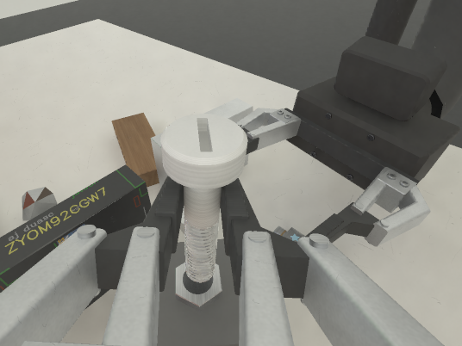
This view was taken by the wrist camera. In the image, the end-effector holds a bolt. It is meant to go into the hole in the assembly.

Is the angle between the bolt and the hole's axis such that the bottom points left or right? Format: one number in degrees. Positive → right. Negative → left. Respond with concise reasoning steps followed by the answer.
Bottom at [200, 269]
50 mm back along its center line: [201, 207]
If it were straight, that would be at [195, 212]
The difference has a component of 7.0 px right
At about 2.33 px/mm, that's 7.0 / 2.33 = 3.0 mm
Its tail end leans asin(3.0 / 50) = 3° that way, so its bottom points left
Answer: -3
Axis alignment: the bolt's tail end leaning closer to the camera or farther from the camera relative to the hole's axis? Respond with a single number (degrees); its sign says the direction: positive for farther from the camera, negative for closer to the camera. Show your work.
If it were straight, the bolt would be seen about 27° from end-on
It's seen about 30° from end-on
Its tail end leans 30 - 27 = 3° farther from the camera, so its bottom points closer to the camera
Answer: 3
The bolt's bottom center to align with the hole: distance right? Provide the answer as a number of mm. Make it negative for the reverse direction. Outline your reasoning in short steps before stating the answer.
Bottom at [200, 269], hole at [197, 278]
Gap along the axis ≈ 11.3 mm
Pushed straight in, it lands at [200, 278]
Its miss has a component of 3.0 px right
Scale that way ≈ 1.76 px/mm
Offset = 3.0 / 1.76 = 1.7 mm
Answer: -1.7
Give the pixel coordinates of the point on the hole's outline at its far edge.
[196, 264]
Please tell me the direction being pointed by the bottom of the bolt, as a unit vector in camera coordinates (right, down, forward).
[0.00, 0.78, 0.63]
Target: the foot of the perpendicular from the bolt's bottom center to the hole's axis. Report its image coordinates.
[196, 269]
